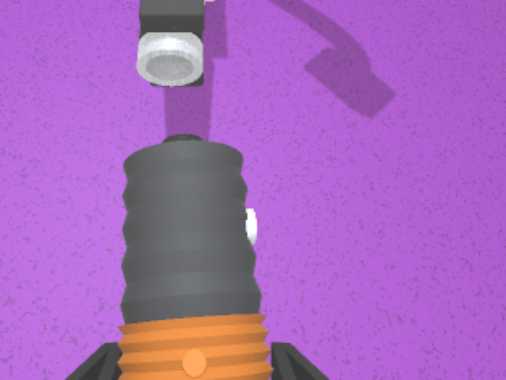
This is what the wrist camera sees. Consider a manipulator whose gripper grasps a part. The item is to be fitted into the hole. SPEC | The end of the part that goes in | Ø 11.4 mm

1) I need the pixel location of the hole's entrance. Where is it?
(170, 68)
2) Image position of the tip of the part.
(182, 142)
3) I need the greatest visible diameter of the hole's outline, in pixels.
47 px
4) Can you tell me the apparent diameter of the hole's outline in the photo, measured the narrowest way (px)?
26 px
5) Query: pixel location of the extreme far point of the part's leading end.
(182, 150)
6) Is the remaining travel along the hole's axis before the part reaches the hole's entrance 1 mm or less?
no
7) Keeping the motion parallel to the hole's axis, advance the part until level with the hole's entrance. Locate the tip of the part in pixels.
(183, 78)
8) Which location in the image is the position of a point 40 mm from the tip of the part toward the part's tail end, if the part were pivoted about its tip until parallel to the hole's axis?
(179, 320)
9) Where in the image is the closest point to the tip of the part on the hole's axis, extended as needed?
(167, 135)
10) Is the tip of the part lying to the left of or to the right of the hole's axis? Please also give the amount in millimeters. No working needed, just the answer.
right, 4 mm
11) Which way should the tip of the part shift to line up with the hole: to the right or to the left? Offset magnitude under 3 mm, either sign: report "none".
left
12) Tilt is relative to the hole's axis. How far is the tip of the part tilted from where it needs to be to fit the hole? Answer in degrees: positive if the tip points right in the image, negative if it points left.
-4°
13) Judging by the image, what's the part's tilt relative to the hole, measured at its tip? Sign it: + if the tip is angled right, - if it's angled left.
-4°
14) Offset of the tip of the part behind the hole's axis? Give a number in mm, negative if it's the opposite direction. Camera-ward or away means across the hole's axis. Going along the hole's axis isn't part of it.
4
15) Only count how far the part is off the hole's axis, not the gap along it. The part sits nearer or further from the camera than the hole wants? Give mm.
Further, 4 mm.
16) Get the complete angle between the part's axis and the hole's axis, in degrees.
4 degrees
